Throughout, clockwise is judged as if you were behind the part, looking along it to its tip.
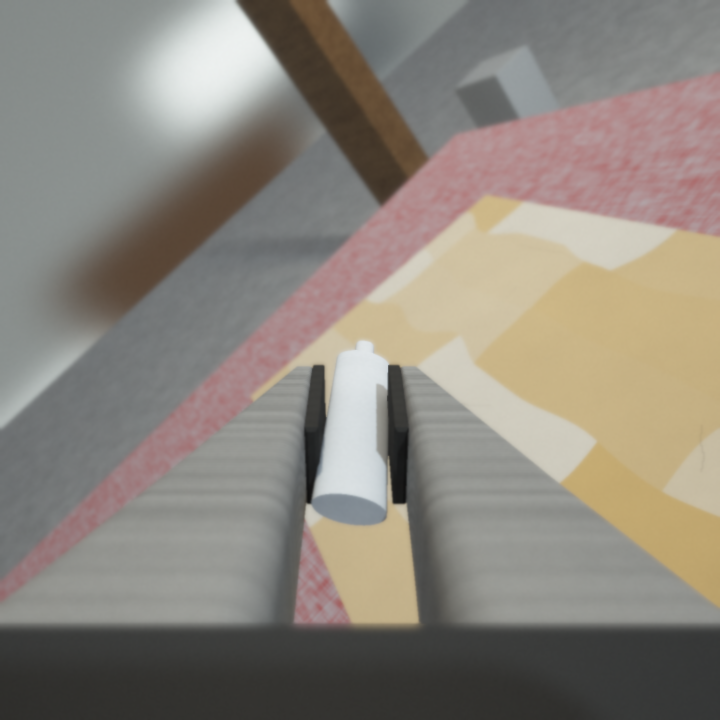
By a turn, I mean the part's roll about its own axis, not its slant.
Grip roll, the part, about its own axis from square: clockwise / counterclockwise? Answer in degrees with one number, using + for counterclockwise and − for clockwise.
-11.4
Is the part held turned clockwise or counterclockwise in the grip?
clockwise
